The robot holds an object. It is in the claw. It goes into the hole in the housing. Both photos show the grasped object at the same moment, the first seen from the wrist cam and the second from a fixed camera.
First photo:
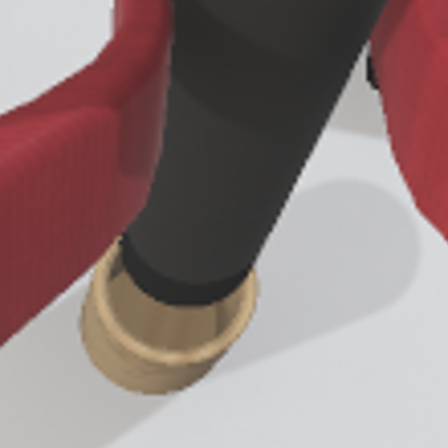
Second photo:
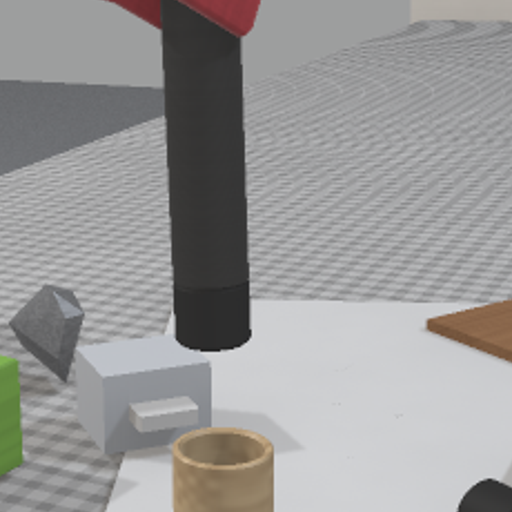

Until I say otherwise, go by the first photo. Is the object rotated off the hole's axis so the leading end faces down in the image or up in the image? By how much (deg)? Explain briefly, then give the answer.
Leading end at (187, 245)
50 mm back along its center line: (239, 88)
If it were straight, that would be at (266, 92)
The difference has a component of 4.0 px up in the image
At about 11.13 px/mm, that's 4.0 / 11.13 = 0.4 mm
Its top leans asin(0.4 / 50) = 0° that way
Answer: 0°

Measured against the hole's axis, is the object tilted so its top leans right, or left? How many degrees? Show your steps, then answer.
Leading end at (187, 245)
50 mm back along its center line: (239, 88)
If it were straight, that would be at (266, 92)
The difference has a component of 26.3 px left
At about 11.93 px/mm, that's 26.3 / 11.93 = 2.2 mm
Its top leans asin(2.2 / 50) = 3° that way, so its leading end points right
Answer: left, 3°

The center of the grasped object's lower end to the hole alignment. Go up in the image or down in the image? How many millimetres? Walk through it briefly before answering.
Leading end at (187, 245), hole at (176, 284)
Gap along the axis ≈ 23.0 mm
Pushed straight in, it lands at (163, 289)
Its miss has a component of 5.7 px down in the image
Scale that way ≈ 7.4 px/mm
Offset = 5.7 / 7.4 = 0.8 mm
Answer: up, 0.8 mm
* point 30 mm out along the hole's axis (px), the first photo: (210, 222)
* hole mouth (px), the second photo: (222, 446)
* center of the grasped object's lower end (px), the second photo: (213, 341)
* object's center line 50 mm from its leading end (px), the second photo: (203, 99)
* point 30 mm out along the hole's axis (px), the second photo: (221, 309)
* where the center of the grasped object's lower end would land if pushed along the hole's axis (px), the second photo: (214, 445)

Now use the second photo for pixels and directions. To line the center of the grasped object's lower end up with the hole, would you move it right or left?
right

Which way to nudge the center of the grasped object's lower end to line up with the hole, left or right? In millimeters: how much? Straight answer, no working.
right, 1.7 mm
